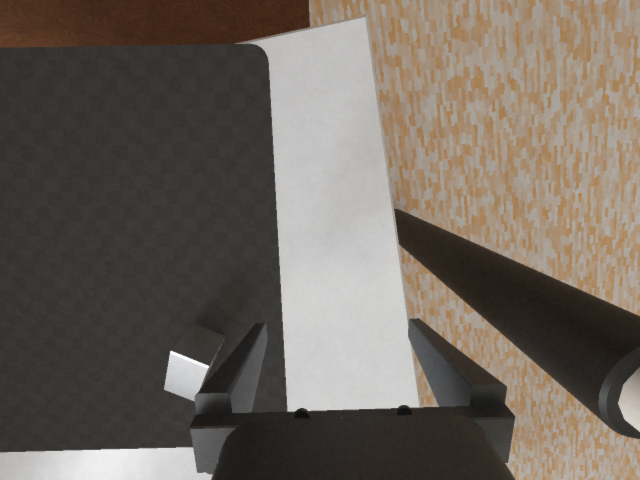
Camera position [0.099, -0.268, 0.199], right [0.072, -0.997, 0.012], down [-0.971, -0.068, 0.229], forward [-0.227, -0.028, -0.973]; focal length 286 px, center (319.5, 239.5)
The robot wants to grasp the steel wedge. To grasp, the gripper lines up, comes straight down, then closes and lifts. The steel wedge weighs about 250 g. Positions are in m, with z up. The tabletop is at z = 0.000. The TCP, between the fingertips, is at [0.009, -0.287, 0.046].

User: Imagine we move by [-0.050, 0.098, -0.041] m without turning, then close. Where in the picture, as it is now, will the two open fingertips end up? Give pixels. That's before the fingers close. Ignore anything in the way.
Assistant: [145, 354] and [255, 351]

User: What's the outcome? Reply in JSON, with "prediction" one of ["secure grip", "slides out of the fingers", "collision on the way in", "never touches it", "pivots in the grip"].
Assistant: {"prediction": "secure grip"}

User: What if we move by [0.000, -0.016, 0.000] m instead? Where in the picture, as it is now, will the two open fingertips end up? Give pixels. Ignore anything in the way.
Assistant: [294, 333] and [435, 329]
